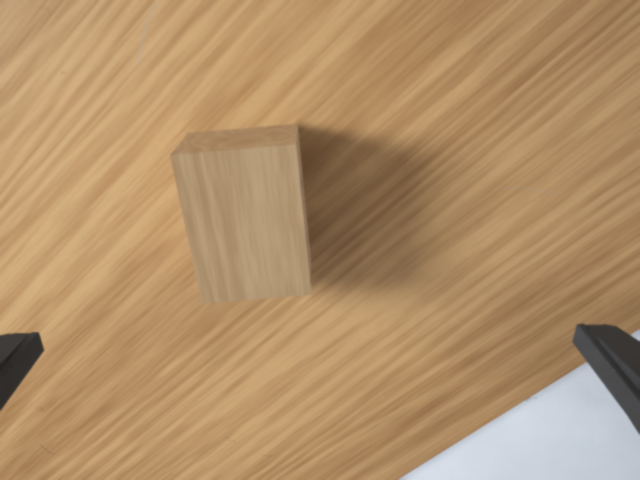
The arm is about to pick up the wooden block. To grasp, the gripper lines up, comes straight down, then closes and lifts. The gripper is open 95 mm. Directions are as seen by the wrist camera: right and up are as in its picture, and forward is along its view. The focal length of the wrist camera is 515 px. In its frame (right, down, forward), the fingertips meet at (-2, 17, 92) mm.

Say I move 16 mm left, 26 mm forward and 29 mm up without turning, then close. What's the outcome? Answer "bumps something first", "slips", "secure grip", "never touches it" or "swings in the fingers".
secure grip

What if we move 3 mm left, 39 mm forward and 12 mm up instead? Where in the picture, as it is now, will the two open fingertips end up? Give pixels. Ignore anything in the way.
(114, 262) and (488, 258)
